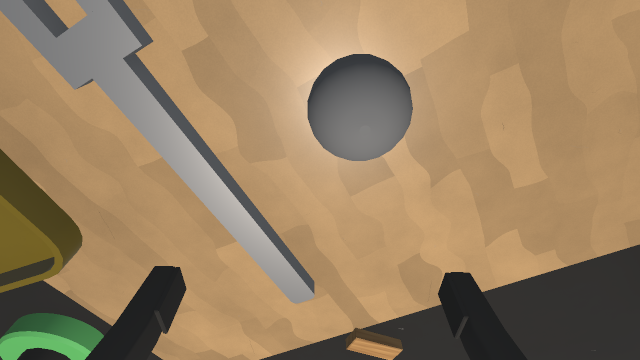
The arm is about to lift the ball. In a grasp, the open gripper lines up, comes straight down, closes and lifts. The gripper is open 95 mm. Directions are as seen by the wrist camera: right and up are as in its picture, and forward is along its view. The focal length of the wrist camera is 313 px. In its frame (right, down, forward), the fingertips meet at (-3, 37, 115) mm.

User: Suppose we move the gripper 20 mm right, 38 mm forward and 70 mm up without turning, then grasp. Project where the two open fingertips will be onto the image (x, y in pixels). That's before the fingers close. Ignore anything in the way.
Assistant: (257, 110) and (451, 116)

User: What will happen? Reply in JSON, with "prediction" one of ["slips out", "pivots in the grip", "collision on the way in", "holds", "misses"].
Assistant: {"prediction": "holds"}

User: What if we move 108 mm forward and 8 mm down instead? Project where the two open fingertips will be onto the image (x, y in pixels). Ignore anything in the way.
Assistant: (249, 241) and (382, 244)

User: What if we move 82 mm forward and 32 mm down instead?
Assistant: (240, 288) and (390, 291)
